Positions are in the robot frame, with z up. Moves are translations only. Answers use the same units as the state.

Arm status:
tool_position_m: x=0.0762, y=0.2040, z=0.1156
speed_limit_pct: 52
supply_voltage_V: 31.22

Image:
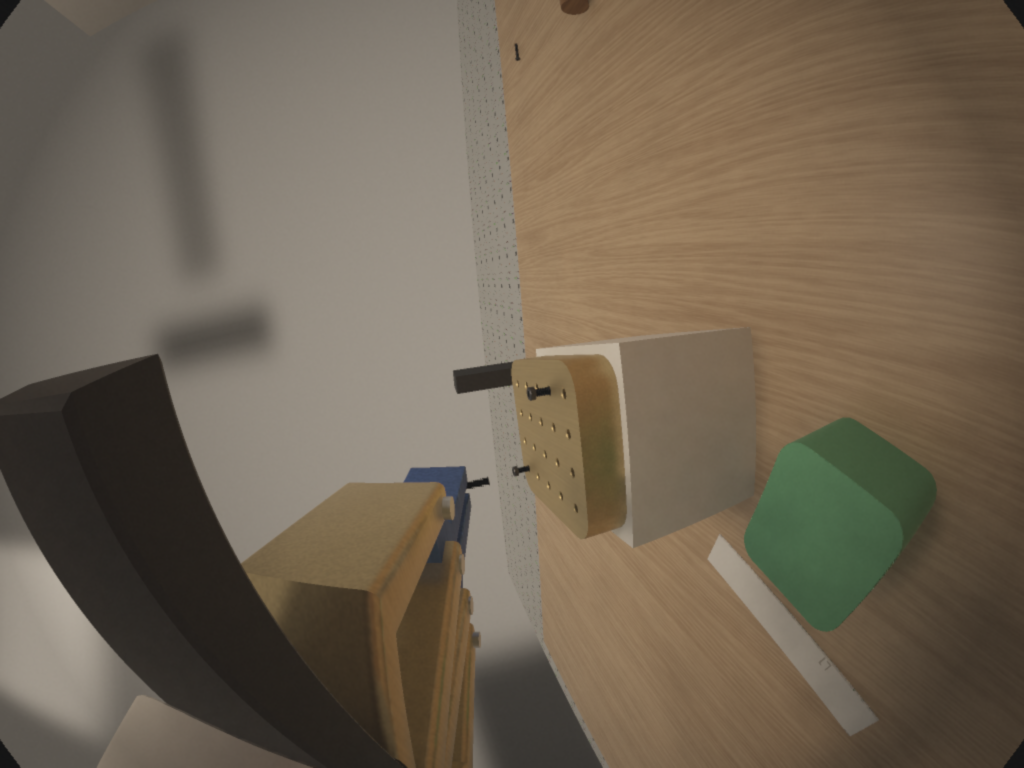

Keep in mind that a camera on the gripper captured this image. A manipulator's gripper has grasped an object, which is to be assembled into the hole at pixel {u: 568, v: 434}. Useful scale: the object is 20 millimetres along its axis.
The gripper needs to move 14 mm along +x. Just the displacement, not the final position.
x=0.0140, y=0.0000, z=0.0000

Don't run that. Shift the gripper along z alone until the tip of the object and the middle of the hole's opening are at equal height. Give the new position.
x=0.0762, y=0.2040, z=0.0888
